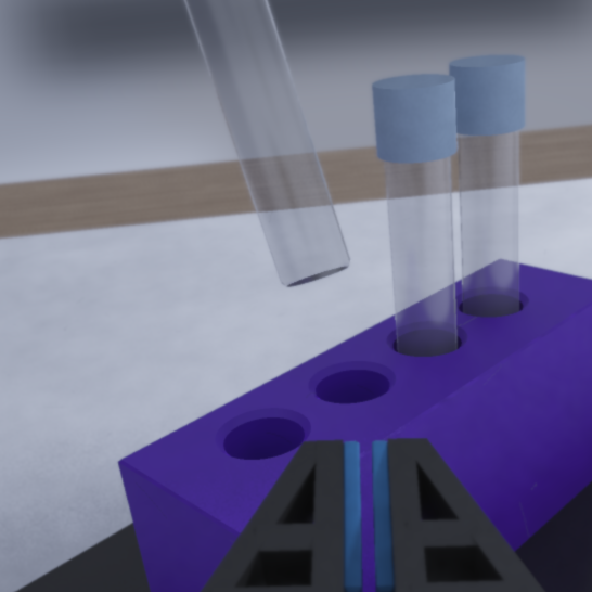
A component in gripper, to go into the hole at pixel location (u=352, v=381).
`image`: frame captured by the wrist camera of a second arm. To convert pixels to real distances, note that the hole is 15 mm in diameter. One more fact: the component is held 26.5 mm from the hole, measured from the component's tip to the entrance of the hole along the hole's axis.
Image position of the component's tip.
(317, 276)
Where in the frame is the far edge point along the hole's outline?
(349, 364)
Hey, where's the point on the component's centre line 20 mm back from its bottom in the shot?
(280, 165)
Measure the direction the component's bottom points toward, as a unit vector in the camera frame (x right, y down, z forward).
[0.31, 0.93, 0.19]
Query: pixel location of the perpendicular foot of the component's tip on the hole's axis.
(339, 256)
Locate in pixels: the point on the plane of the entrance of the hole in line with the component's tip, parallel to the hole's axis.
(332, 406)
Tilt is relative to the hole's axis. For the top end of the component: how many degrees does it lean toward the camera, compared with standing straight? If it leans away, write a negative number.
-15.8°
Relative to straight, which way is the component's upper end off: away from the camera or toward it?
Its upper end is off away from the camera.
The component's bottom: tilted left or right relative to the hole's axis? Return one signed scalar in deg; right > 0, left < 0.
12.0
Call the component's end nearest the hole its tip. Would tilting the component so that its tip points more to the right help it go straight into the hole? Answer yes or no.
no
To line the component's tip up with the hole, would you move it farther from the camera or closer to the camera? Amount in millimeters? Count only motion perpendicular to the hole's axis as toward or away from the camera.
8.9 mm farther
